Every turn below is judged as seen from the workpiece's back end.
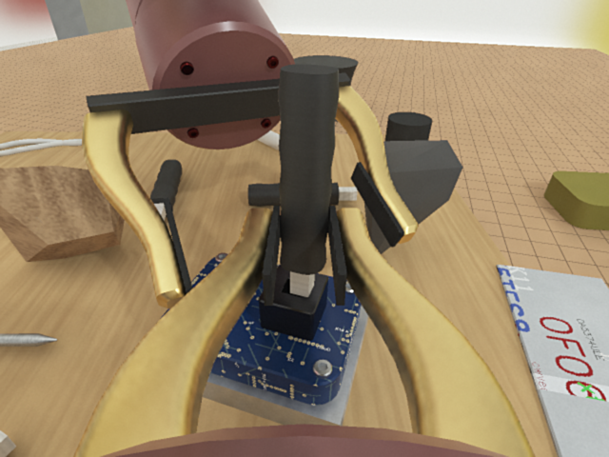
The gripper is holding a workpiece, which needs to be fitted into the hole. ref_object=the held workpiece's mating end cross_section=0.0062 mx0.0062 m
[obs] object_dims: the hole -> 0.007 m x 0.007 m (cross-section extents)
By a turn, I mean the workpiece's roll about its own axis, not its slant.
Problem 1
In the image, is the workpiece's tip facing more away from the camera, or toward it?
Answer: Away
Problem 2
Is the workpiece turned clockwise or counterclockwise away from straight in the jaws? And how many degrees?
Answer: 18 degrees clockwise
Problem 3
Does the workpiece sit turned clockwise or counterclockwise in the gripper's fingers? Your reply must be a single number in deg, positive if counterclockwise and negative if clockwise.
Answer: -18
